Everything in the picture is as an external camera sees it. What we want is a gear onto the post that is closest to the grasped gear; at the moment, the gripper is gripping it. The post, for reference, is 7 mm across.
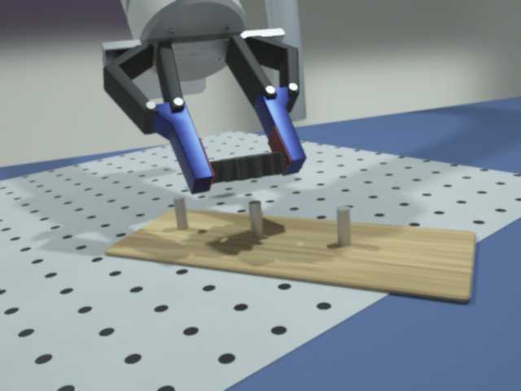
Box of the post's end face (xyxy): [248, 200, 261, 204]
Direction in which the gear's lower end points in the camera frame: [0.14, 0.98, 0.11]

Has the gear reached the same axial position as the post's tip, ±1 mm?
No
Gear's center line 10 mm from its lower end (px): [244, 158]
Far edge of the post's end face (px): [254, 200]

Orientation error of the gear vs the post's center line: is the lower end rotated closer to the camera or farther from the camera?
Closer

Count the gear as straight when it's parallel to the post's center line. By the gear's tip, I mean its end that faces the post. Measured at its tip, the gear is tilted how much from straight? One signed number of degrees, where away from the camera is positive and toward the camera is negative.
-11°
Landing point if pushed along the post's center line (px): [249, 203]
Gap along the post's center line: 15.2 mm
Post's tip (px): [254, 202]
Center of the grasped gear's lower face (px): [247, 176]
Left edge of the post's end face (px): [248, 202]
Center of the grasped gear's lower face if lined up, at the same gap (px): [252, 176]

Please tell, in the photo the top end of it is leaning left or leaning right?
left
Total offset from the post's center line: 2.8 mm
